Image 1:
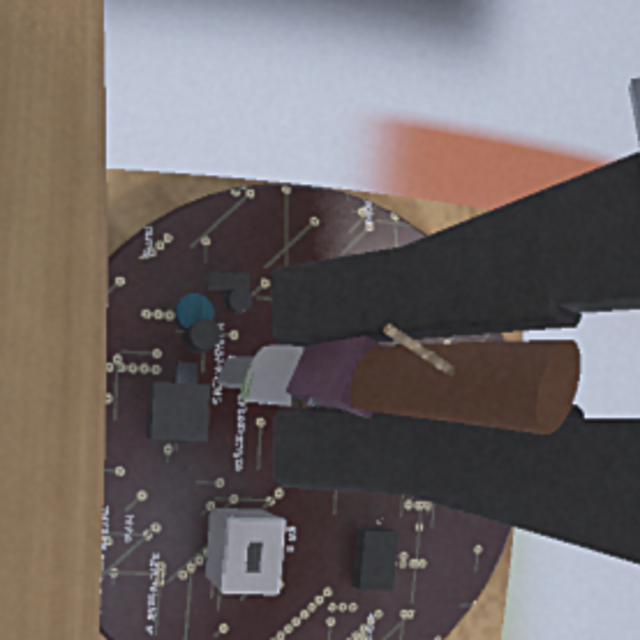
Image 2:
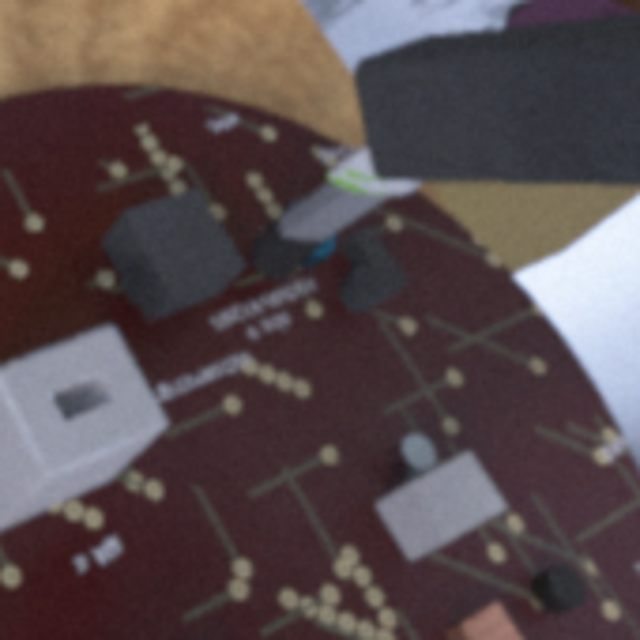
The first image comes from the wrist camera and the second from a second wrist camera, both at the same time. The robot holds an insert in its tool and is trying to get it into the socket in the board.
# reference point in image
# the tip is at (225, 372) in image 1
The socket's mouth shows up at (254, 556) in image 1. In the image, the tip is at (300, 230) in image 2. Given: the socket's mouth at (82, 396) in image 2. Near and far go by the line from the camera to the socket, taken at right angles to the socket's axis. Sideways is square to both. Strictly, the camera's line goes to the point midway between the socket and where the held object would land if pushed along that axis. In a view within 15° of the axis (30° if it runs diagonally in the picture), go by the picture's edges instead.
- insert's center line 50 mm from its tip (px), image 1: (445, 380)
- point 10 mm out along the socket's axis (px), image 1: (274, 569)
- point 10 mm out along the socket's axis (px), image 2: (135, 336)
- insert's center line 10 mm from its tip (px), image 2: (368, 182)
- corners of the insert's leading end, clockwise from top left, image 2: (278, 219), (319, 222), (321, 240), (281, 237)
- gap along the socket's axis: 0.3 mm
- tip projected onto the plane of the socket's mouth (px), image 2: (298, 231)
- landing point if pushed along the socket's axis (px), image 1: (225, 372)
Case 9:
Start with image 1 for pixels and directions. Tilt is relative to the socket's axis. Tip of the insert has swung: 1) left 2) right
1
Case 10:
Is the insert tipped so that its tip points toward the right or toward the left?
Its tip points toward the left.
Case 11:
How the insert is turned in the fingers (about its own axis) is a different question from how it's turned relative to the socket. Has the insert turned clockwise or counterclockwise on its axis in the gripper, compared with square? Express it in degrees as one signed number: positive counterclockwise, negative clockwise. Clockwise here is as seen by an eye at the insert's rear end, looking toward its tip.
-26
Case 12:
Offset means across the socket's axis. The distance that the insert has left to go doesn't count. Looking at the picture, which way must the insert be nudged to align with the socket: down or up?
Down
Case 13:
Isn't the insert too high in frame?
Yes
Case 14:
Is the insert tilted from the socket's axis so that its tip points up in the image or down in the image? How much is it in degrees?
up, 4°
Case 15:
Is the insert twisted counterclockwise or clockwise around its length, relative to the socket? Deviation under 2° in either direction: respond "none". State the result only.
clockwise
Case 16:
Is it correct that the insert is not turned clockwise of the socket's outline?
No
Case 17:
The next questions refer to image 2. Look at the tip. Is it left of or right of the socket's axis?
right
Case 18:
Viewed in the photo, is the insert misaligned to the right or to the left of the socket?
Right
